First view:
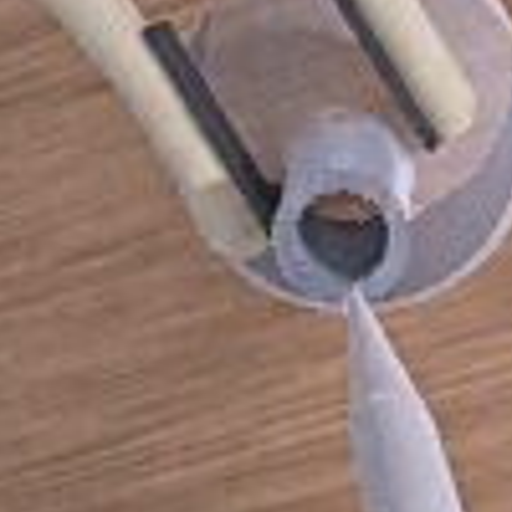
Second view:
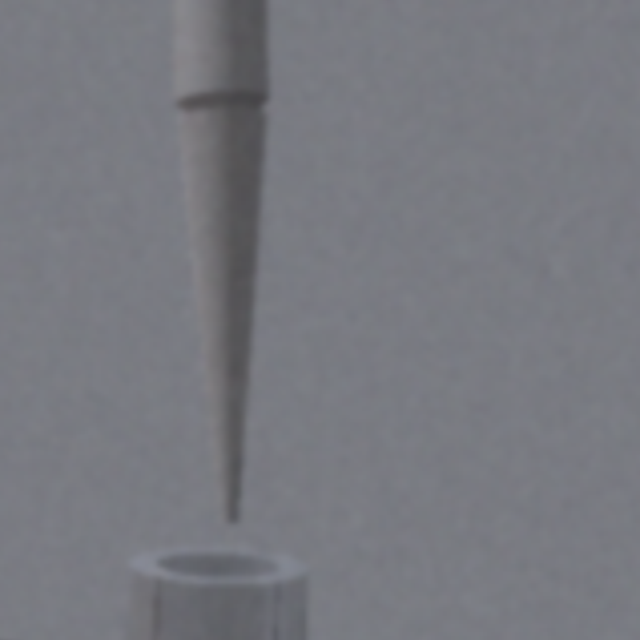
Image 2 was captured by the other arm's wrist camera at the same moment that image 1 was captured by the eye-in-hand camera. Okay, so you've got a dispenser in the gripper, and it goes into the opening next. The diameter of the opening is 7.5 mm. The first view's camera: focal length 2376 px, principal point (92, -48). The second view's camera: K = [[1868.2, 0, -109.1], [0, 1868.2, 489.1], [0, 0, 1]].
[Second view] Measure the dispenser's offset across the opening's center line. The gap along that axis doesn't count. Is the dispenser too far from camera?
Yes
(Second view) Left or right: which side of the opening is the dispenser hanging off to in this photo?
right
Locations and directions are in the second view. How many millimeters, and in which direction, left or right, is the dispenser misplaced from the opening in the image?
0.6 mm, right
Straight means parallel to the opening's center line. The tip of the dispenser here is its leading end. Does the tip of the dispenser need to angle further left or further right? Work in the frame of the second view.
Further left
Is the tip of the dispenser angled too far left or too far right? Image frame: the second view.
Too far right
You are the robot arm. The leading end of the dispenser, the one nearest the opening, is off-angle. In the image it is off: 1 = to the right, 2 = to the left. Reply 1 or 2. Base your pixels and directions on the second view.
1
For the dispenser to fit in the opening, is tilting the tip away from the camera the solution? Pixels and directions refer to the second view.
Yes
